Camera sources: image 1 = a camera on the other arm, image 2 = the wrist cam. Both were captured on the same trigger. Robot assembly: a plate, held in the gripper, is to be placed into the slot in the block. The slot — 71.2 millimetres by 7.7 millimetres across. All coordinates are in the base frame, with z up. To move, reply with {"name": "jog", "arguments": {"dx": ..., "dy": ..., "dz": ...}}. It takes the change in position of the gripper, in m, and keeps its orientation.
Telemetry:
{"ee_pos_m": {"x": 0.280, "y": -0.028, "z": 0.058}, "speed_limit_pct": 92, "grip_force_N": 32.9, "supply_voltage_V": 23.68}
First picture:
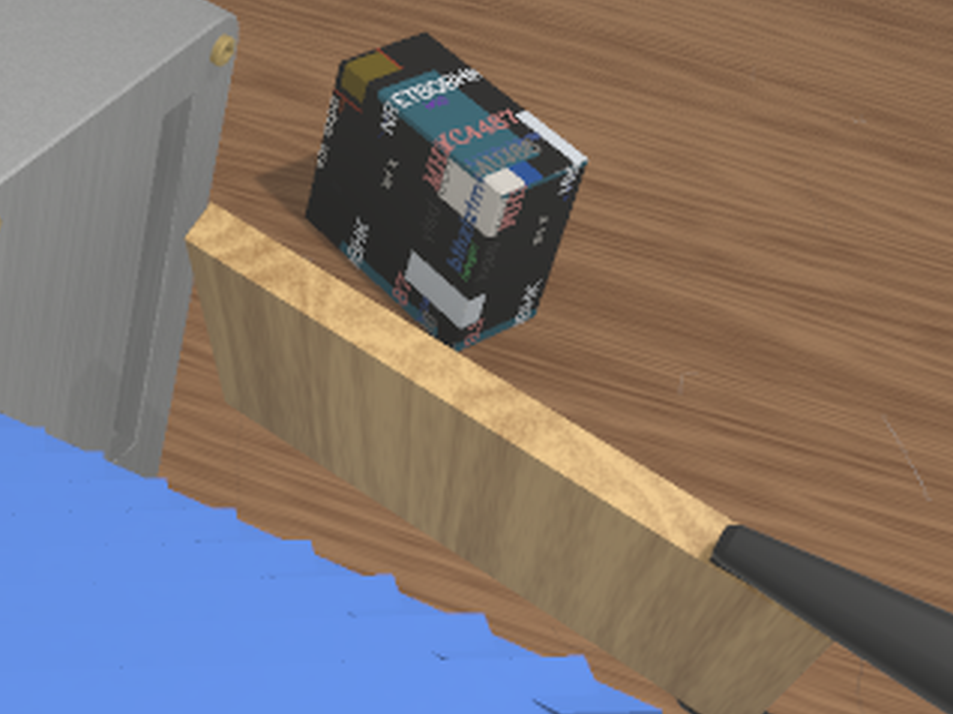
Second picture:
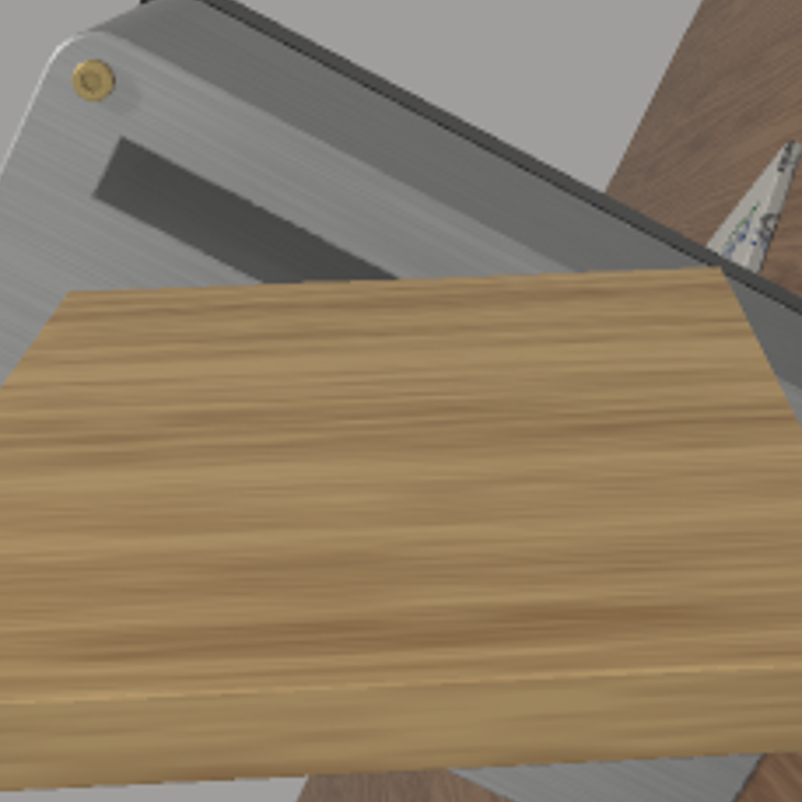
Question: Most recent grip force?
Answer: 32.9 N
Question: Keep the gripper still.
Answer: {"name": "jog", "arguments": {"dx": 0.000, "dy": 0.000, "dz": 0.000}}
